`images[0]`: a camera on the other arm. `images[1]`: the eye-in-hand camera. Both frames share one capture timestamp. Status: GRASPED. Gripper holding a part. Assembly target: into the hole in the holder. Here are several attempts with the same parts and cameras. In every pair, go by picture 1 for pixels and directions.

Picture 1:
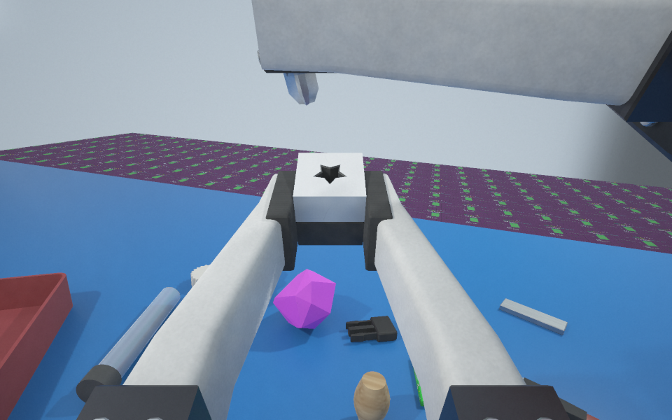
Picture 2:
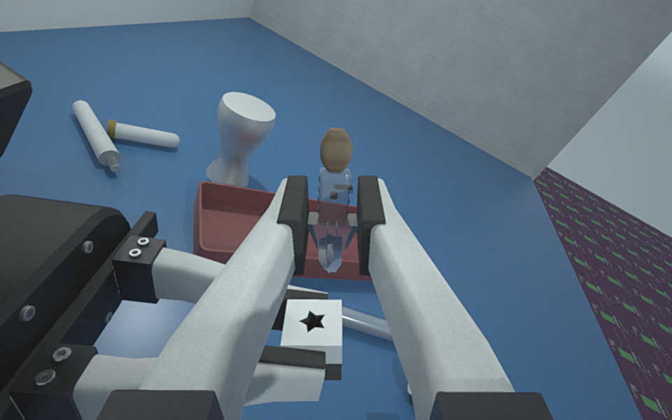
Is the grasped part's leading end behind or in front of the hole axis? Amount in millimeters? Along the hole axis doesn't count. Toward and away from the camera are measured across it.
Behind, 7 mm
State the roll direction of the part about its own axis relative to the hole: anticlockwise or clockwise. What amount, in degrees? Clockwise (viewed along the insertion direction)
0.0 degrees
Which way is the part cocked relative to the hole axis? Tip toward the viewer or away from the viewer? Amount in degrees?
Toward, 3.2 degrees
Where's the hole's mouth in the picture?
[330, 173]
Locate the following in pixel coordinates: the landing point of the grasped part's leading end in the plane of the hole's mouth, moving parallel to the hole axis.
[310, 160]
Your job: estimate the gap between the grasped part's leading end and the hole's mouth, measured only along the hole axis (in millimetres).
22 mm

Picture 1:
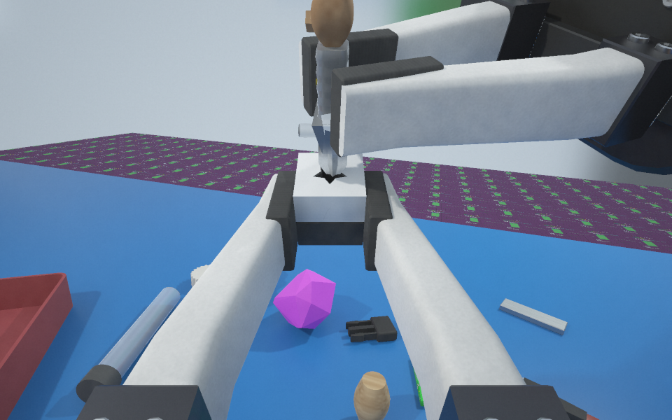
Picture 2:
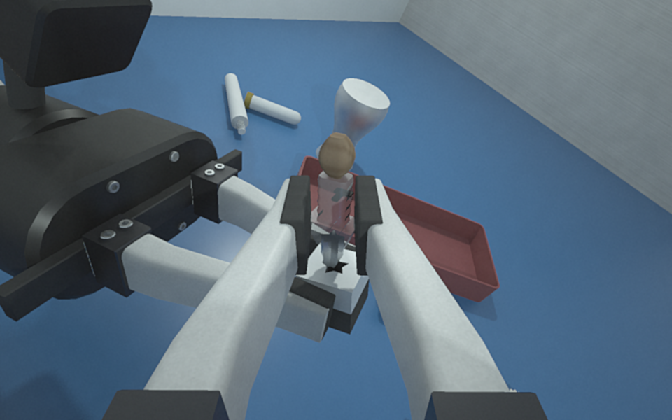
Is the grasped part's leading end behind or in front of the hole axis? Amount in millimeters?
In front, 1 mm
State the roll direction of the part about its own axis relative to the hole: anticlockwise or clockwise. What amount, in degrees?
Clockwise, 2.8 degrees
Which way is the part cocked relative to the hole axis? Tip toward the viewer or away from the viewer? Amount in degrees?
Toward, 2.5 degrees
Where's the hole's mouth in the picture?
[330, 173]
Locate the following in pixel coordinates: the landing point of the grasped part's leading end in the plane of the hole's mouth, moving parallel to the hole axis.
[333, 175]
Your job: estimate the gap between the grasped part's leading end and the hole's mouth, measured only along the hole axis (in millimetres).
1 mm

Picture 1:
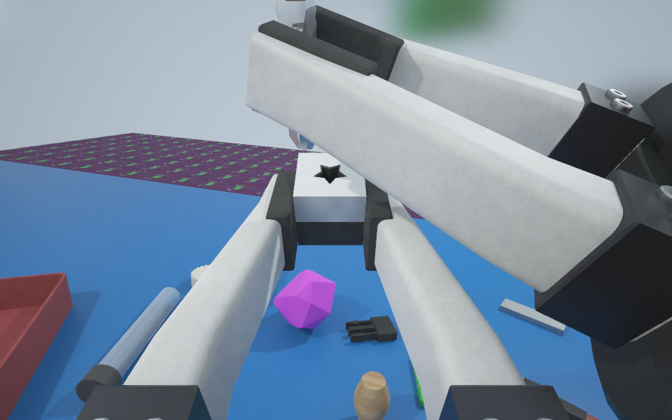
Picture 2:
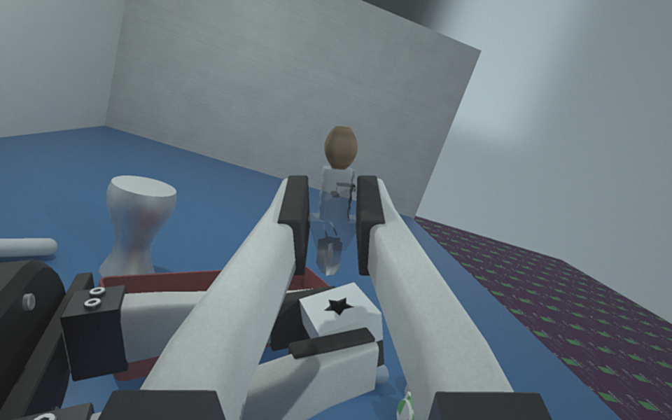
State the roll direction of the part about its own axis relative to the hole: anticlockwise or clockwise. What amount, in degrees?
Clockwise, 14.2 degrees
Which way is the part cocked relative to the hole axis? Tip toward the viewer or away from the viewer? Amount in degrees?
Toward, 12.6 degrees
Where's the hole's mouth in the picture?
[330, 173]
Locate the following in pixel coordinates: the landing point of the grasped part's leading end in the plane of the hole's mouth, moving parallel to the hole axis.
[307, 173]
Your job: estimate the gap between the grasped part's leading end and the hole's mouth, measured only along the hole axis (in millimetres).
10 mm

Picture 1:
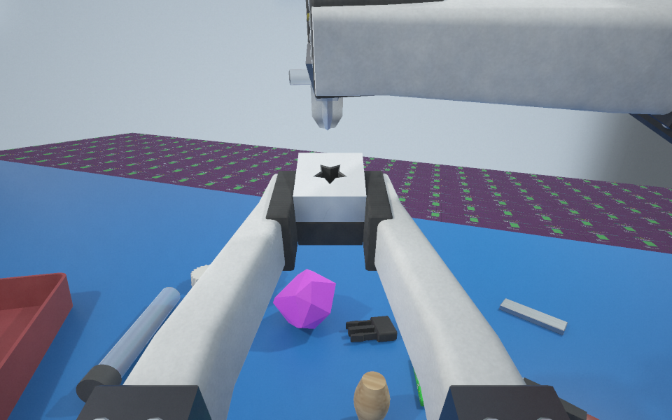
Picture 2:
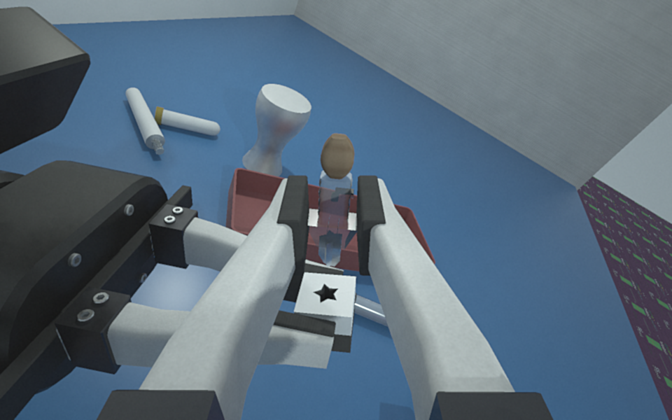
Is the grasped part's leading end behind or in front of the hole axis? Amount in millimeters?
Behind, 2 mm
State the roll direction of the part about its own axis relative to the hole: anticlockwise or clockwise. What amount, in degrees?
Anticlockwise, 2.1 degrees
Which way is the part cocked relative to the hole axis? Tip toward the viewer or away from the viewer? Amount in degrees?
Toward, 3.7 degrees
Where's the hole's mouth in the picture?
[330, 173]
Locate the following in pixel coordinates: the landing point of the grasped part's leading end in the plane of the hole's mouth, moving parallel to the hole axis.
[328, 170]
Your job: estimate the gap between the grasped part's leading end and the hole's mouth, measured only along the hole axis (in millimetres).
17 mm

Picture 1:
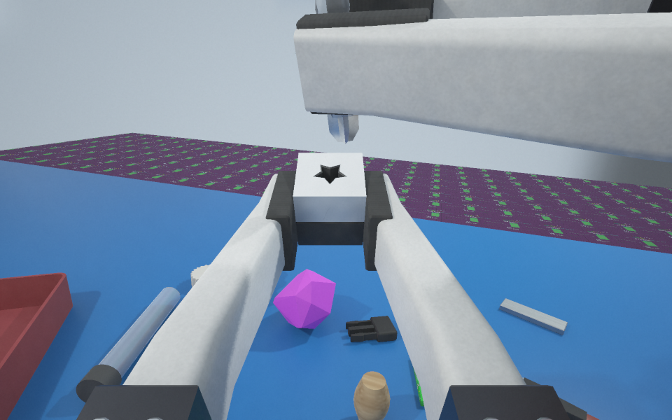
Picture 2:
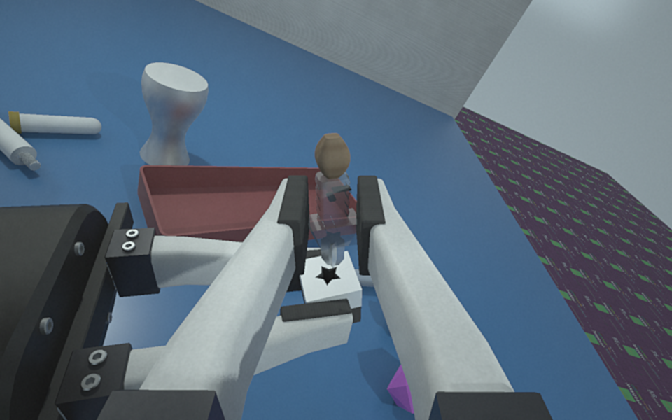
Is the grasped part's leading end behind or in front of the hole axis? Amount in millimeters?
Behind, 1 mm
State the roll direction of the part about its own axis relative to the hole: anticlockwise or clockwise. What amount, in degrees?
Anticlockwise, 1.4 degrees
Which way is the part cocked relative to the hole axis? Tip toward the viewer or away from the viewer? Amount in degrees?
Toward, 2.9 degrees
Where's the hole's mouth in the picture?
[330, 173]
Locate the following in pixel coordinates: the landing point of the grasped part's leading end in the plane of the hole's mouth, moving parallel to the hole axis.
[344, 170]
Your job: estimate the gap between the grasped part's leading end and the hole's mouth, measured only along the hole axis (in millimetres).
12 mm
